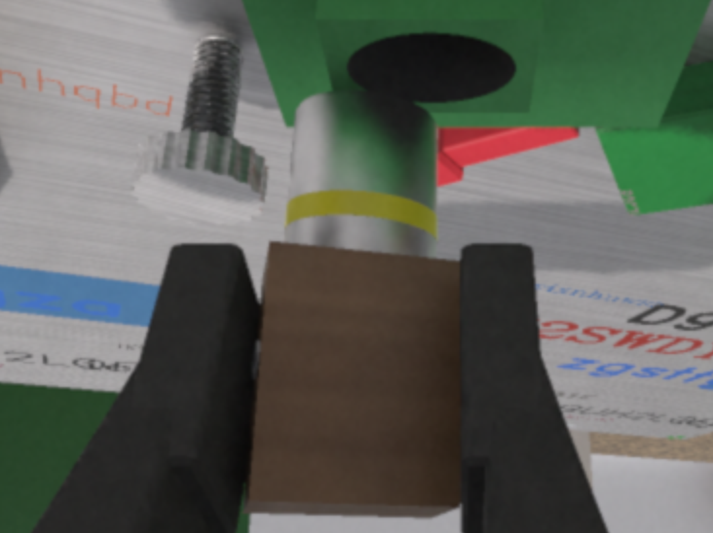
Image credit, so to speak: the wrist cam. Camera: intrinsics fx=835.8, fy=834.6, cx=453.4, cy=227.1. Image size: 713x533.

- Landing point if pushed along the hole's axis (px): x=368, y=97
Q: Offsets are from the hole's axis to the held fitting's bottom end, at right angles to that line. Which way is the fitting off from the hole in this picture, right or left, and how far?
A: Left, 6.5 mm
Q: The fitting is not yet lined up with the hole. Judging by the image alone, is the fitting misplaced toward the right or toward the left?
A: Toward the left
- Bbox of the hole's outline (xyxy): [346, 32, 515, 102]
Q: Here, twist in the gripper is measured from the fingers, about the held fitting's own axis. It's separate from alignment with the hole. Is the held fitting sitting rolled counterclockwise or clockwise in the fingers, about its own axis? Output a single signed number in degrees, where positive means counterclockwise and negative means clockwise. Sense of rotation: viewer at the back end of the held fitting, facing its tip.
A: -16
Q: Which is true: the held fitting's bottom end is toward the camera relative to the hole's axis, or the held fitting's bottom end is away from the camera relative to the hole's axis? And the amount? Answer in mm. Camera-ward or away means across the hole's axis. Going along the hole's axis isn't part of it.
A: 5.5 mm away
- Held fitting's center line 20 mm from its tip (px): x=359, y=294
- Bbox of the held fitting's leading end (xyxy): [299, 90, 434, 140]
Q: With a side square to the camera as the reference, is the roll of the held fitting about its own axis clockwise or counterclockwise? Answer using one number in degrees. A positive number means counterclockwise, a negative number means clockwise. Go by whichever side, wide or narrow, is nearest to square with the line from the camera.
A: -9
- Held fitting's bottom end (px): x=367, y=116
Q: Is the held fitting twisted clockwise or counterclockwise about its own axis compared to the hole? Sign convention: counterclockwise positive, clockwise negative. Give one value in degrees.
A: -16
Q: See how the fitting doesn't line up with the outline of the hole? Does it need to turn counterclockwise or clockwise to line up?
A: counterclockwise
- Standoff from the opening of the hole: 2.5 mm
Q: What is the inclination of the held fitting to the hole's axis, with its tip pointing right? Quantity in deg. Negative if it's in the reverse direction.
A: 0
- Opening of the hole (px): x=431, y=70
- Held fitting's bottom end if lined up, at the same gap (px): x=431, y=90
